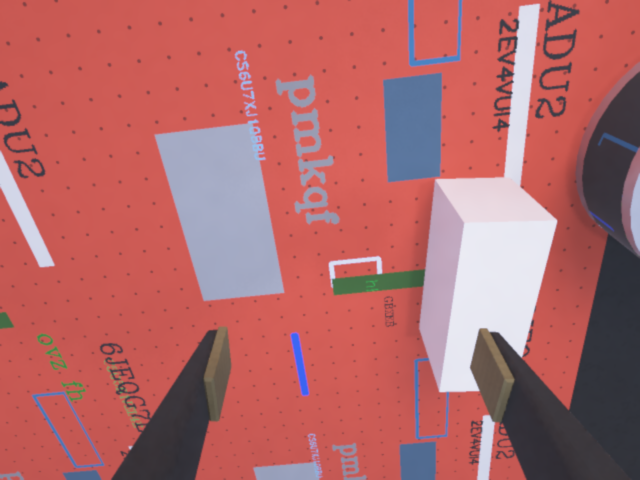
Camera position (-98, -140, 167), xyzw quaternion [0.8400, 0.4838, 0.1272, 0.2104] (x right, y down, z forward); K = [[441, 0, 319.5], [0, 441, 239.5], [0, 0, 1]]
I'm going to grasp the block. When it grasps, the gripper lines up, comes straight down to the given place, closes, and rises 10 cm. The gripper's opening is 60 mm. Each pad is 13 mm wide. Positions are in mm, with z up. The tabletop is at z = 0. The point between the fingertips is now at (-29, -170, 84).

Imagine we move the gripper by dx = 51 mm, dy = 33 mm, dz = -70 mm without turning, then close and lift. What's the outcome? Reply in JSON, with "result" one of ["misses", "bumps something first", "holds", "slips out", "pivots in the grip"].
{"result": "holds"}
